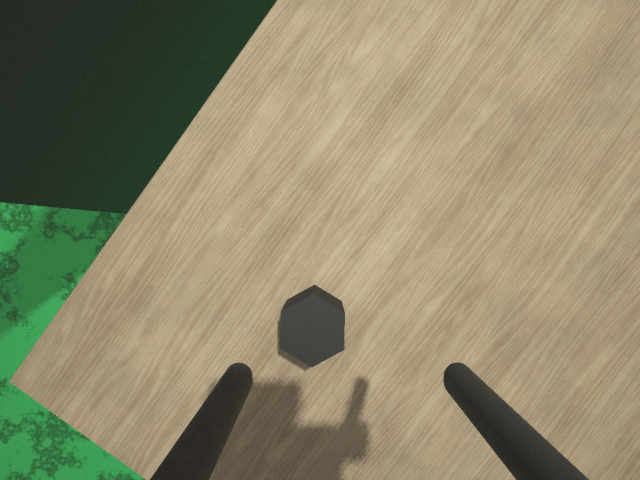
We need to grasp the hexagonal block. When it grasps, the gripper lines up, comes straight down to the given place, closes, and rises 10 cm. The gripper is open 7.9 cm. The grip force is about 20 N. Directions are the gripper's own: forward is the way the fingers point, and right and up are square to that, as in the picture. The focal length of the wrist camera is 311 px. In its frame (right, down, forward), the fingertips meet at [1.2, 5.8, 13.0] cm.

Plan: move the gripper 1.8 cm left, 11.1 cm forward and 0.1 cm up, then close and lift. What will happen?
It's held firmly, and lifts cleanly.

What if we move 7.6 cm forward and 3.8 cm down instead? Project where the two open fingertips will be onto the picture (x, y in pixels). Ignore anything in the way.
[279, 380] and [398, 380]

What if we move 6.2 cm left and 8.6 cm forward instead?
[191, 320] and [304, 319]

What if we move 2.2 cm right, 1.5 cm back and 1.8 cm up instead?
[304, 348] and [519, 348]

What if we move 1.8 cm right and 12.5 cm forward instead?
[308, 306] and [405, 306]
